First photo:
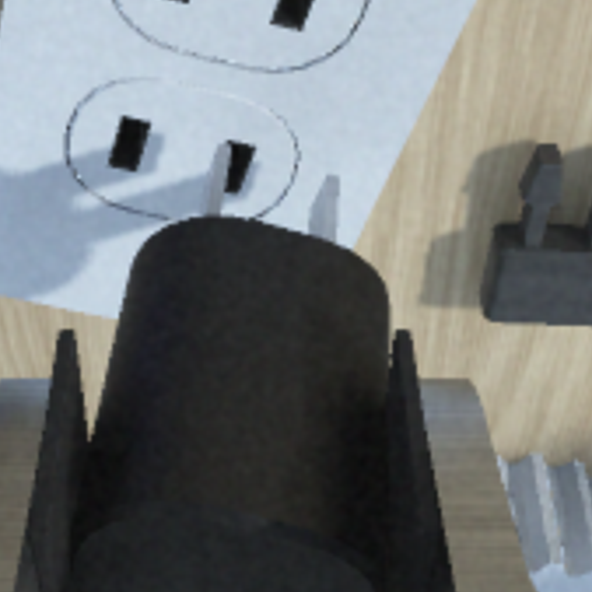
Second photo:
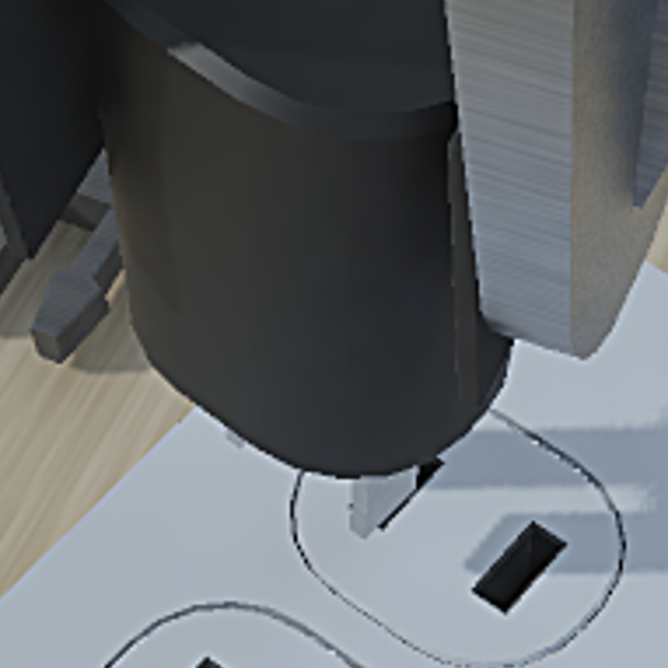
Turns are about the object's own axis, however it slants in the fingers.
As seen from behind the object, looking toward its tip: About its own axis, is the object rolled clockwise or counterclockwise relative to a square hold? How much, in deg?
Clockwise, 16 degrees
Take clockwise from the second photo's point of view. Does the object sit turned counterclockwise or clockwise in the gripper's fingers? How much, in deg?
Clockwise, 16 degrees
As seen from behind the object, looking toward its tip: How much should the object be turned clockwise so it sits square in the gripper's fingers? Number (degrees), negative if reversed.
-16
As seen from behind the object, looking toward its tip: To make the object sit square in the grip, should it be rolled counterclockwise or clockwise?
Counterclockwise
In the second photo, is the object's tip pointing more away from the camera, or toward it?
Away
